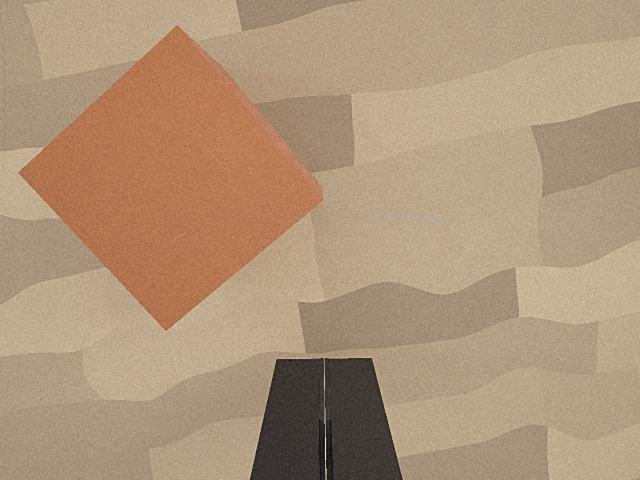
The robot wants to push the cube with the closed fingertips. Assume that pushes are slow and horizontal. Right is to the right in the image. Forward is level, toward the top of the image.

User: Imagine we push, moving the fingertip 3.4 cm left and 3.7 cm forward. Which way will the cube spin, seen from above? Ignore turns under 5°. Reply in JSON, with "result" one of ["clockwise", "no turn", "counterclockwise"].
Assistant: {"result": "clockwise"}

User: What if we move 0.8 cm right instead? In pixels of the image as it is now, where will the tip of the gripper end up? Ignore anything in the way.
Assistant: (353, 384)

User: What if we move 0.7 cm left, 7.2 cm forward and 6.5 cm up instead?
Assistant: (269, 64)

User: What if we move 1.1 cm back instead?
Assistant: (324, 423)
